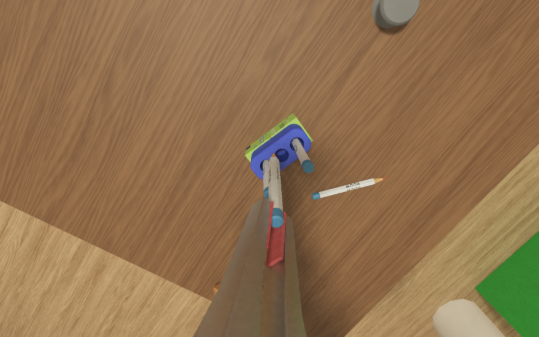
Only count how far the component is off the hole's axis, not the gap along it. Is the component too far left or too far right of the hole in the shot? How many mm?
Left, 6.9 mm
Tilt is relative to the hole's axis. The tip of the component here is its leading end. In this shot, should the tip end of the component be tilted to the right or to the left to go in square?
It should be tilted to the left.
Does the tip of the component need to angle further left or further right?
Further left
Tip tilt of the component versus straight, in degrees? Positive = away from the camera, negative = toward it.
-7°
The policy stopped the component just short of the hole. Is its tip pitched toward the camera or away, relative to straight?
Its tip is pitched toward the camera.
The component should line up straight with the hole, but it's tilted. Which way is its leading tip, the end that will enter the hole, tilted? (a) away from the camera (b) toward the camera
b
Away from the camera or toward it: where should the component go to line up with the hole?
Away from it
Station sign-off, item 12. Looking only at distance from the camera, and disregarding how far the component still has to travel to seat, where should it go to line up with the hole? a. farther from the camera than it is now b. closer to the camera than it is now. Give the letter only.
a
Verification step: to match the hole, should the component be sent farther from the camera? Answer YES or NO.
YES
